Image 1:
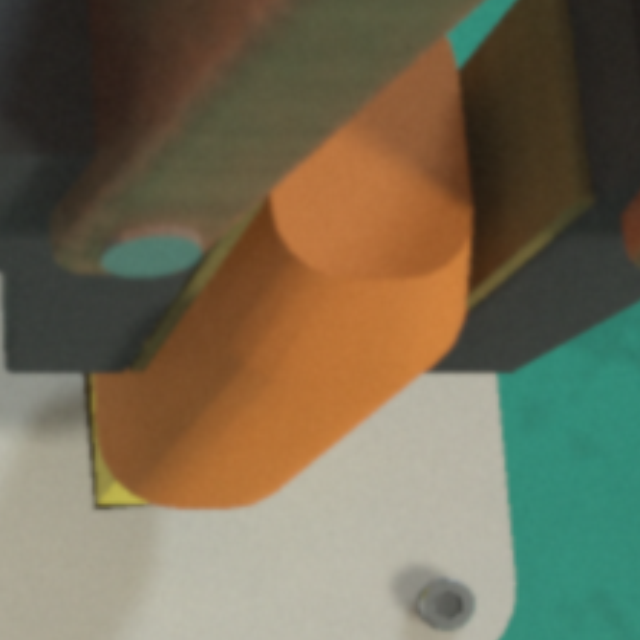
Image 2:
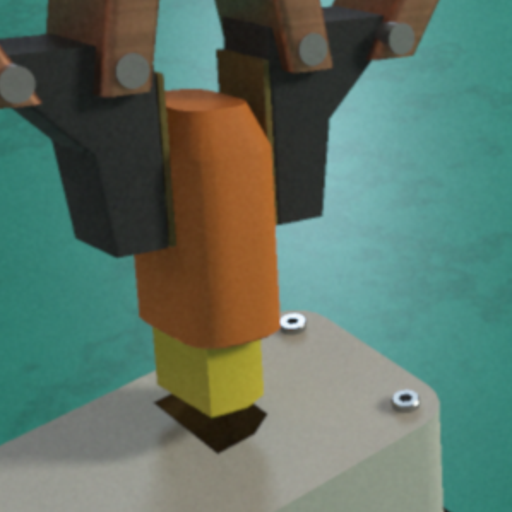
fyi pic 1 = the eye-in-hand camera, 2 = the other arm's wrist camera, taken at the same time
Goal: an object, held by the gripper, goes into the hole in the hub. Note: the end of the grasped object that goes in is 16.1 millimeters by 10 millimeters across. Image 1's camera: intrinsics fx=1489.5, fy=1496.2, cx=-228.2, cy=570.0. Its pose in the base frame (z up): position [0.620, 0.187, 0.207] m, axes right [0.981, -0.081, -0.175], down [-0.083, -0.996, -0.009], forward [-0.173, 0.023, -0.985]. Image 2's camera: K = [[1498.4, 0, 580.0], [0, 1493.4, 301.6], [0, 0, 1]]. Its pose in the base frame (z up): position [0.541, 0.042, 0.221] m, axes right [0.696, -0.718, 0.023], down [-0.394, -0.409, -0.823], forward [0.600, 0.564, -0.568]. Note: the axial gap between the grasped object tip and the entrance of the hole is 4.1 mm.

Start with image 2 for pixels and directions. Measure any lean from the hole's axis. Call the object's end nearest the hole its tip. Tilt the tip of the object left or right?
Right
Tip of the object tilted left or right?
Left
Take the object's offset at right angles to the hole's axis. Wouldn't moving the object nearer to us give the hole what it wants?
No
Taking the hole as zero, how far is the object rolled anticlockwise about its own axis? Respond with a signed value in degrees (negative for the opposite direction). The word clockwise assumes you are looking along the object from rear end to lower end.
-4
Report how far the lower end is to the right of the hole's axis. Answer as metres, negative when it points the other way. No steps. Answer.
0.0003
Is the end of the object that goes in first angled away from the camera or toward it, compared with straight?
toward
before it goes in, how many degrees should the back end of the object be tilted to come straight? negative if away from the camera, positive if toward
+15°
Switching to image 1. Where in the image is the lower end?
(153, 408)
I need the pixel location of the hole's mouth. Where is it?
(151, 404)
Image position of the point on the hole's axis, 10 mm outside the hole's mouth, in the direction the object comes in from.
(160, 388)
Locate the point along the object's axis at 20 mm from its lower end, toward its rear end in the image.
(227, 313)
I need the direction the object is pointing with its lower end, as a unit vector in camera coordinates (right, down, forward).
[0.00, 0.22, 0.98]
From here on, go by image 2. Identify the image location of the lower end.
(214, 393)
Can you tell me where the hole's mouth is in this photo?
(215, 412)
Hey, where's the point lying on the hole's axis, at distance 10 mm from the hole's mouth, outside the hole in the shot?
(207, 358)
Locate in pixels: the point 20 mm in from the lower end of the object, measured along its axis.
(205, 264)
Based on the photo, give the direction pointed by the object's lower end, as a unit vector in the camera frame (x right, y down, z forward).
[-0.01, 0.95, 0.33]
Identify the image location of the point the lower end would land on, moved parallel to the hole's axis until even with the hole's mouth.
(217, 415)
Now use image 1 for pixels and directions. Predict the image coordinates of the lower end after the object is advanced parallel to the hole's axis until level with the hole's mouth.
(150, 414)
